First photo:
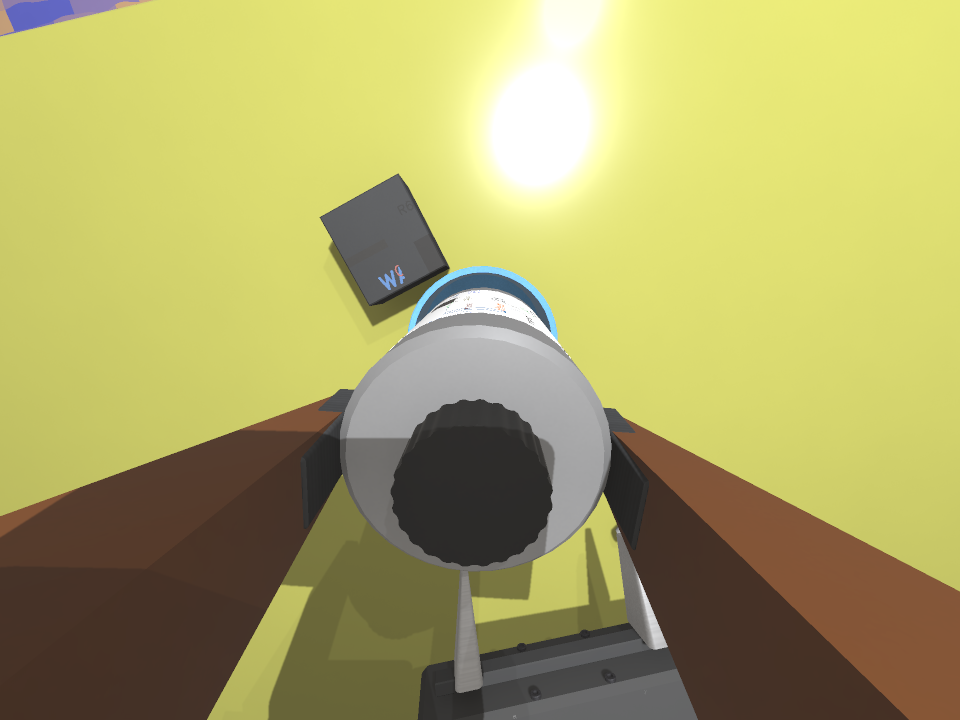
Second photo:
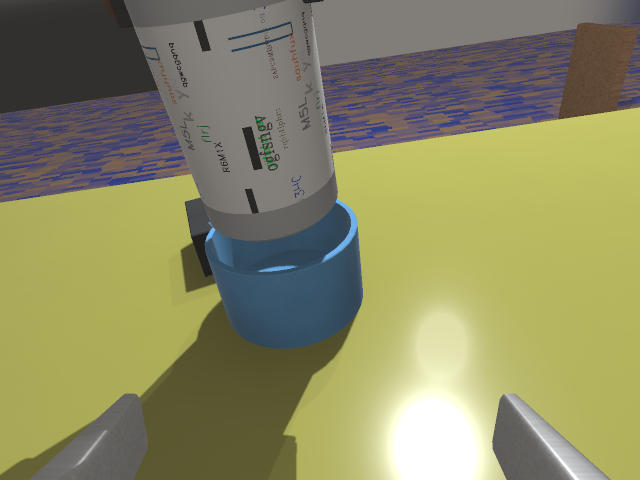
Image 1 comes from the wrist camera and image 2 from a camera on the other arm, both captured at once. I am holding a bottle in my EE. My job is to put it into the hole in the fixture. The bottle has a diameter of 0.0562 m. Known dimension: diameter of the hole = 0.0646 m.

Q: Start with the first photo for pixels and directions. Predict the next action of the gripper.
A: Swing the bottle's rear end 4 degrees toward the top of the picture, pivoting on its leading end. Then guide it straight in.

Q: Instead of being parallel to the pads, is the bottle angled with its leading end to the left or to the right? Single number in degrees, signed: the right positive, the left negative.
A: 1
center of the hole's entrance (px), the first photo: (482, 343)
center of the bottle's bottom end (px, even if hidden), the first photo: (482, 353)
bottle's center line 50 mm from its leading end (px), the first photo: (479, 391)
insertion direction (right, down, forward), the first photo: [-0.01, -0.19, 0.98]
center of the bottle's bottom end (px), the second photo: (274, 204)
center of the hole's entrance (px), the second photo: (280, 227)
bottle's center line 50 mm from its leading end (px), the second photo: (243, 87)
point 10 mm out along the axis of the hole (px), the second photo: (277, 208)
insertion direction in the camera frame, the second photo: [0.12, 0.83, 0.55]
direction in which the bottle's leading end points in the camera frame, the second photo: [0.15, 0.79, 0.60]
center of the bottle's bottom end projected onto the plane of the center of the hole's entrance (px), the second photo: (279, 230)
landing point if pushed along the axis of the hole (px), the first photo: (482, 348)

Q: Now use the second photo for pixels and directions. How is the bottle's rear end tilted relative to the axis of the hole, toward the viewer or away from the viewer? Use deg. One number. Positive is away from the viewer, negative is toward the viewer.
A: -4

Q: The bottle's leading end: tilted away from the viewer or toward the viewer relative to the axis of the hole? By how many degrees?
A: away, 4 degrees
